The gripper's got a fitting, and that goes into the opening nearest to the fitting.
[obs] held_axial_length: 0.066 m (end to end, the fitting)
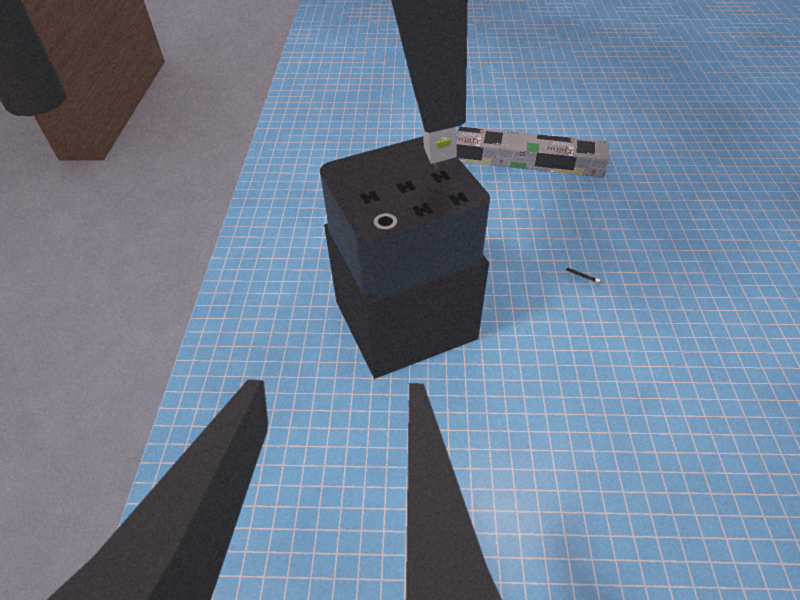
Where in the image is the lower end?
(440, 162)
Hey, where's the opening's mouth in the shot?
(440, 176)
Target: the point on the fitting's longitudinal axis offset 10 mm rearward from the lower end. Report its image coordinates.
(440, 147)
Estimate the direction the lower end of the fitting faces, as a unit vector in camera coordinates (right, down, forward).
[0.08, 0.50, 0.86]
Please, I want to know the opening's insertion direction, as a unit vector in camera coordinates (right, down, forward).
[0.02, 0.66, 0.76]
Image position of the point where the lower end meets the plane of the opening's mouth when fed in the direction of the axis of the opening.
(440, 176)
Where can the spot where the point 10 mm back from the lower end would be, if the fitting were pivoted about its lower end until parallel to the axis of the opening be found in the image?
(441, 144)
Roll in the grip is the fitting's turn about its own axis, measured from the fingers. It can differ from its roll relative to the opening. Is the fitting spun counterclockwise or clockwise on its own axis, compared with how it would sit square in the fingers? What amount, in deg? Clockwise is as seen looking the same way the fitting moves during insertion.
Hard to tell from this view: somewhere between 3.0 deg clockwise and 25.0 deg counterclockwise. A closer look or another angle would help.
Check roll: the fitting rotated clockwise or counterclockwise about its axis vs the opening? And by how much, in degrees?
Hard to tell from this view: probably between 25.0 deg clockwise and 3.0 deg counterclockwise. I'd look again from closer, or from another side.
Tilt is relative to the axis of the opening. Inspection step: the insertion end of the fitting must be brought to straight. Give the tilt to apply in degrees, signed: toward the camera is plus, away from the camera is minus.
10.9°
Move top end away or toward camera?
away
